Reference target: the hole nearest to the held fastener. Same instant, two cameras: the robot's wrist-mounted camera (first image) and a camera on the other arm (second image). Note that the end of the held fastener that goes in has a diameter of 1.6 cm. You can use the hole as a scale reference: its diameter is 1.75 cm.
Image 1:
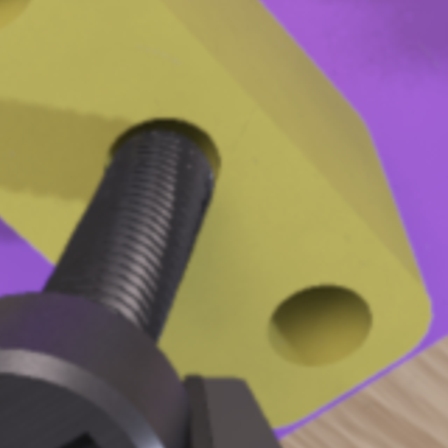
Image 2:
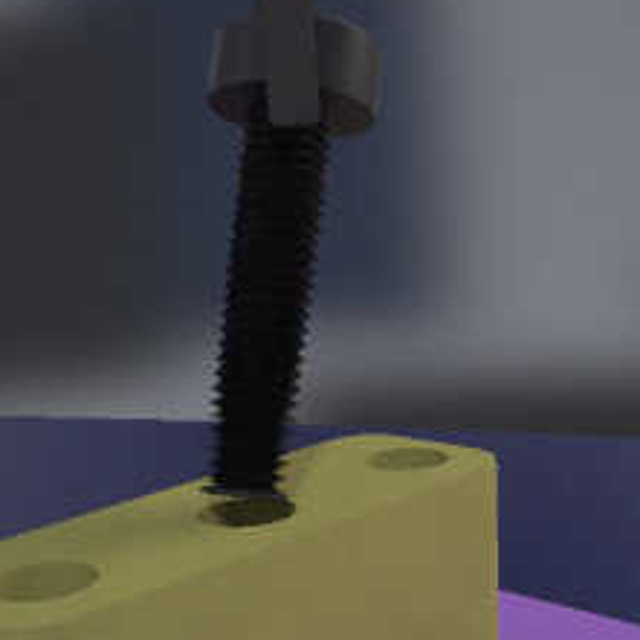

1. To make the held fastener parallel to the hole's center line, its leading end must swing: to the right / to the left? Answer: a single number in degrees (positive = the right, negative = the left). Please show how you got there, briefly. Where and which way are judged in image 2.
Leading end at [243, 497]
50 mm back along its center line: [278, 213]
If it were straight, that would be at [219, 203]
The difference has a component of 59.6 px to the right
At about 5.91 px/mm, that's 59.6 / 5.91 = 10.1 mm
Its rear end leans asin(10.1 / 50) = 12° that way, so its leading end points to the left
Answer: +12

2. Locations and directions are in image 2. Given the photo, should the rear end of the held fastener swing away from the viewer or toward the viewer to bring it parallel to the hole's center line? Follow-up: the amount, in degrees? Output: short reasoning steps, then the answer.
If it were straight, the held fastener would be seen about 74° from end-on
It's seen about 89° from end-on
Its rear end leans 89 - 74 = 15° away from the viewer, so its leading end points toward the viewer
Answer: 15 degrees toward
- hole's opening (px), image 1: [162, 167]
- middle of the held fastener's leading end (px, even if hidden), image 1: [162, 178]
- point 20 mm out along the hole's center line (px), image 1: [174, 248]
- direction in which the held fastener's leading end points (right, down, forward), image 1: [0.26, -0.40, 0.88]
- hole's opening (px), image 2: [246, 511]
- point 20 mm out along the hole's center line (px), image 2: [237, 397]
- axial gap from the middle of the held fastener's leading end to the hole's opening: 2.5 mm
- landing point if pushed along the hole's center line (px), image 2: [244, 511]
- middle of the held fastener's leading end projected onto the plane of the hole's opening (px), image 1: [161, 169]
